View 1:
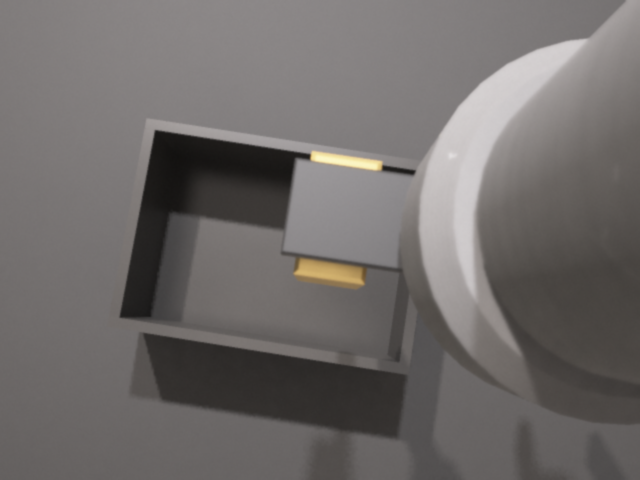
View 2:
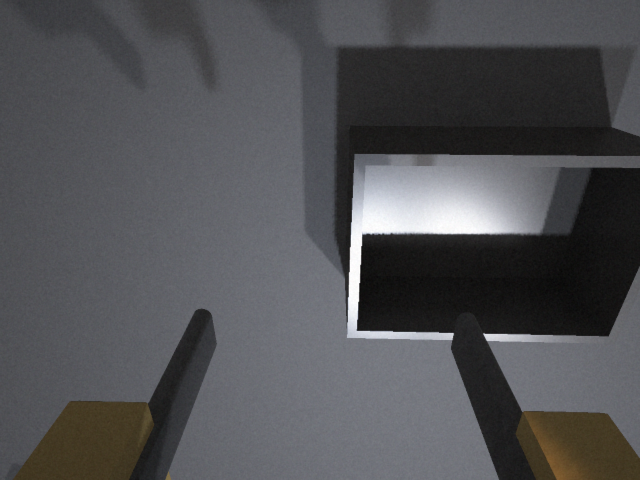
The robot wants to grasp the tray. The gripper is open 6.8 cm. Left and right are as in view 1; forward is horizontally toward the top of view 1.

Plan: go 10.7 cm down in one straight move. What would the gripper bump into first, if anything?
The tray
